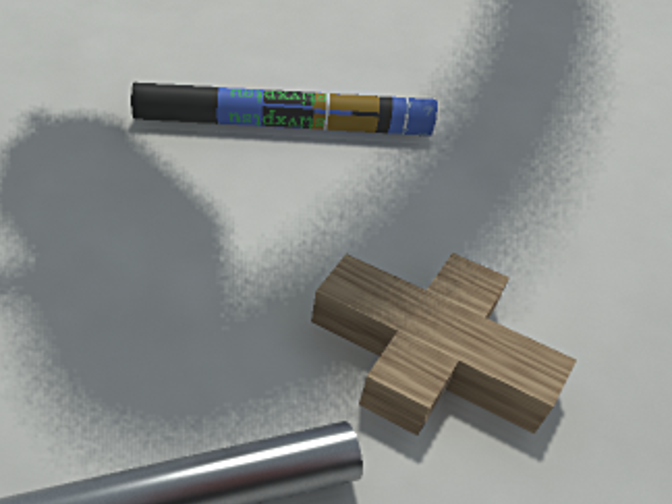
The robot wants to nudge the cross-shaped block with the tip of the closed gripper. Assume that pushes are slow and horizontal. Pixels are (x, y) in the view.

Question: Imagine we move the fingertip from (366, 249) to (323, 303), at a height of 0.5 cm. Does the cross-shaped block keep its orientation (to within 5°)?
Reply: No.
